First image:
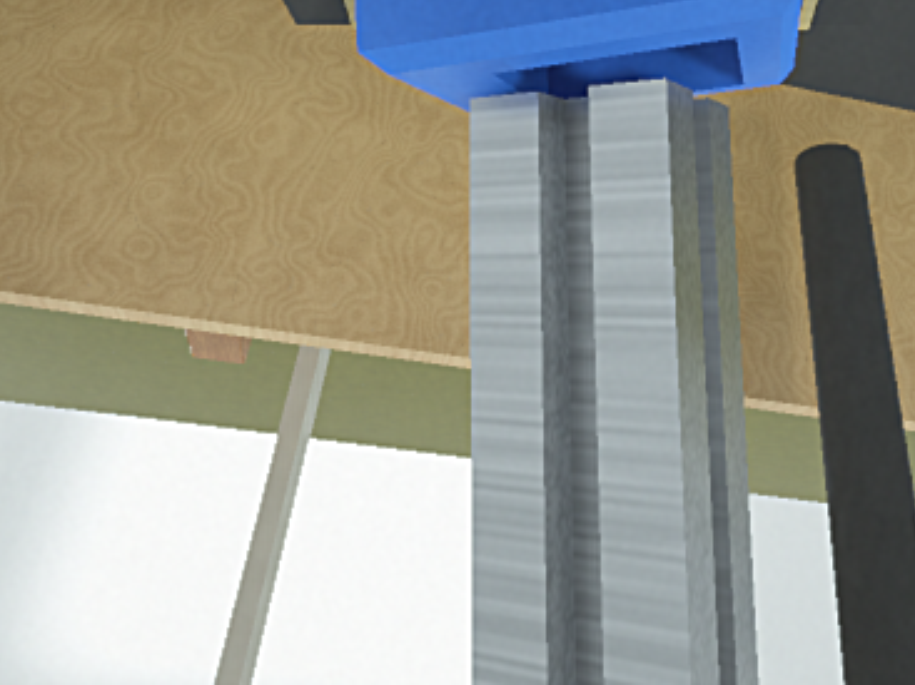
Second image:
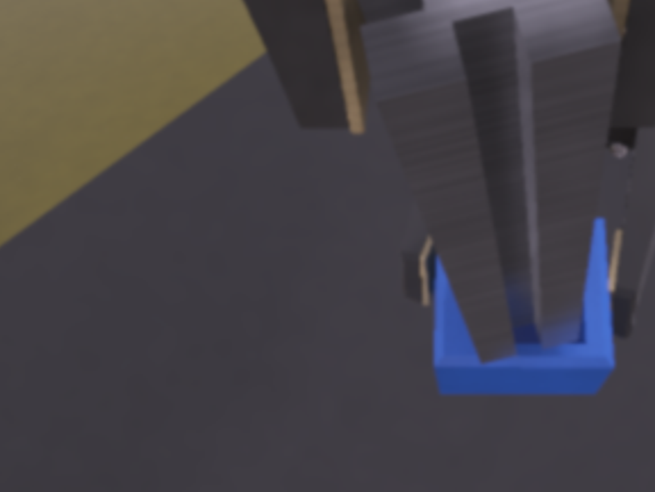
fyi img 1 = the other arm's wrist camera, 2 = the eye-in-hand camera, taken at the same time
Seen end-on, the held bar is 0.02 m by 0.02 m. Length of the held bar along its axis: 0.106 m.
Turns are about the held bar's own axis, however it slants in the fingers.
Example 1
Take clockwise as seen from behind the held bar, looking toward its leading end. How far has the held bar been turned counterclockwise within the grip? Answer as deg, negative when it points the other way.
13.1
